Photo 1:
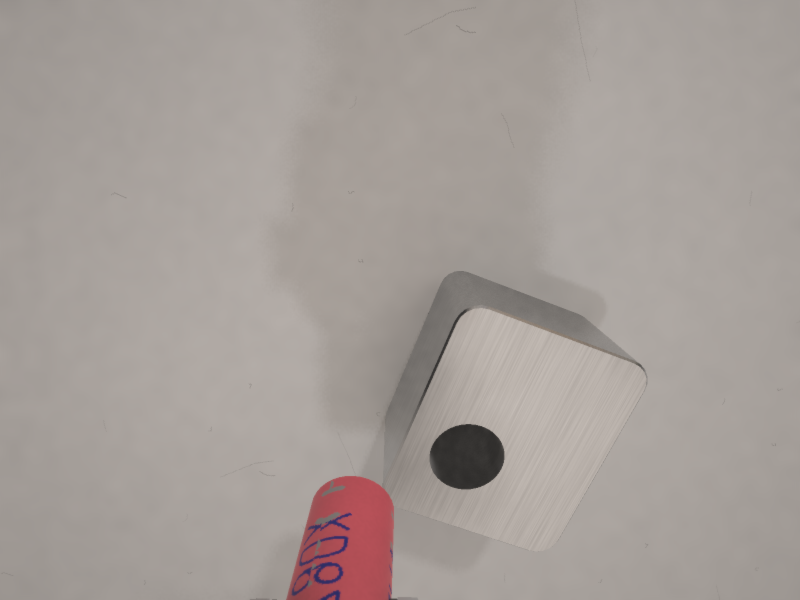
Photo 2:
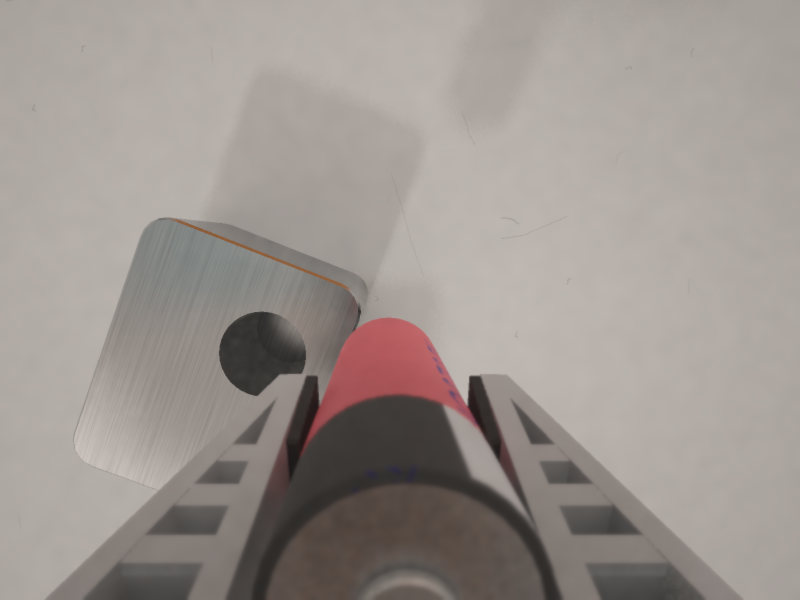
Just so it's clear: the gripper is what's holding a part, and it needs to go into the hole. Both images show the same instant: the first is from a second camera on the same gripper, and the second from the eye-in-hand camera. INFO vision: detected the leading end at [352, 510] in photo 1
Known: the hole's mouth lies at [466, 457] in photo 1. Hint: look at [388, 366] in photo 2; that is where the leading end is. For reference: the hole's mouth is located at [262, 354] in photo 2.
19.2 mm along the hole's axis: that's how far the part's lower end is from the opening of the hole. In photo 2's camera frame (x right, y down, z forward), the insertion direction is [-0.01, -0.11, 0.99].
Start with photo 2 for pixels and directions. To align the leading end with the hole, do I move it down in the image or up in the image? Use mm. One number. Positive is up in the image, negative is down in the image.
-1.9
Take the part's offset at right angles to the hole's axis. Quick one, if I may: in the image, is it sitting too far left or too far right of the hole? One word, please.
right
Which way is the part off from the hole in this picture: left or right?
right
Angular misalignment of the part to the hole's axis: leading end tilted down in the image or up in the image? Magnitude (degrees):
Down, 1 deg
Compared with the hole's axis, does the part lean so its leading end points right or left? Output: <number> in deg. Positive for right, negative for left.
-1
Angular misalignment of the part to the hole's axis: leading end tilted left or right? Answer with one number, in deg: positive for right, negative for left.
-1
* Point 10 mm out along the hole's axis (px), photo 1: [472, 479]
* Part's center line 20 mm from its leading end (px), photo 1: [343, 576]
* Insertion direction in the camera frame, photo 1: [0.01, -0.27, 0.96]
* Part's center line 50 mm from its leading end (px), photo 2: [396, 478]
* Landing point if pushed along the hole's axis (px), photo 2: [388, 346]
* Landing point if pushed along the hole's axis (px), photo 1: [358, 464]
